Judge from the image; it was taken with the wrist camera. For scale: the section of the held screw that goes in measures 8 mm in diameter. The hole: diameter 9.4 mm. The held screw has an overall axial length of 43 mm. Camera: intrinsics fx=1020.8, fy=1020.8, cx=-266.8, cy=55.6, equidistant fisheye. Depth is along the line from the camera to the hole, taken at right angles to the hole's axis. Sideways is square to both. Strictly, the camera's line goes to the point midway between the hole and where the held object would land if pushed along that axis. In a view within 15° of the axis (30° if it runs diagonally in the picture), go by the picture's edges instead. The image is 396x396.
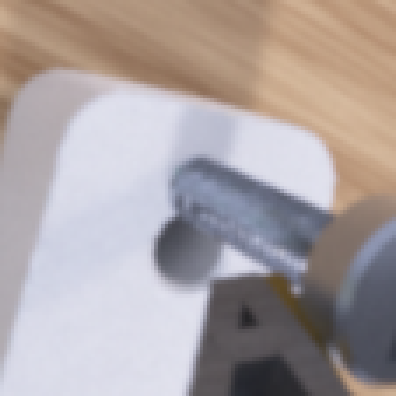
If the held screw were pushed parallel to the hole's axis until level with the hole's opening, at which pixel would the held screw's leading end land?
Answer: (193, 186)
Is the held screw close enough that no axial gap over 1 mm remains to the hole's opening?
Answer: Yes
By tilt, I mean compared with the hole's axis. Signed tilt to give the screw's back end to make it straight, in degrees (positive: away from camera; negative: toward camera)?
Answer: -4°
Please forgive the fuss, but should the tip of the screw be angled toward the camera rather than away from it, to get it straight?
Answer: No
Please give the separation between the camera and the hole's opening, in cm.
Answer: 12.5 cm
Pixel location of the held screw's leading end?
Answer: (196, 187)
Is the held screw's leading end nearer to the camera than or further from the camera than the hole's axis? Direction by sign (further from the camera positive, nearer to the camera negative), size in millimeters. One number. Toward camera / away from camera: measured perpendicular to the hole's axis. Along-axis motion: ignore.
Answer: -4
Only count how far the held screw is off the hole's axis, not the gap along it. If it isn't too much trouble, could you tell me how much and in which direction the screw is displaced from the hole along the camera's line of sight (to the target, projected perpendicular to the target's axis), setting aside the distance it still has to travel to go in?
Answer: 4 mm toward the camera
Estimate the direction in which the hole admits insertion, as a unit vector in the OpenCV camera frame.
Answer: [0.05, -0.08, 1.00]
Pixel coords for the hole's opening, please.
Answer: (191, 250)
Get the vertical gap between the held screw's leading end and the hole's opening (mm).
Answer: 1 mm
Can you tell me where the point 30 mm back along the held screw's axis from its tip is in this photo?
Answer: (334, 261)
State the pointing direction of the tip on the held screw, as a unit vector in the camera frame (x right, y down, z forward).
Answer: [-0.01, -0.10, 0.99]
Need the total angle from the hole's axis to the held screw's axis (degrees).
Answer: 4 deg
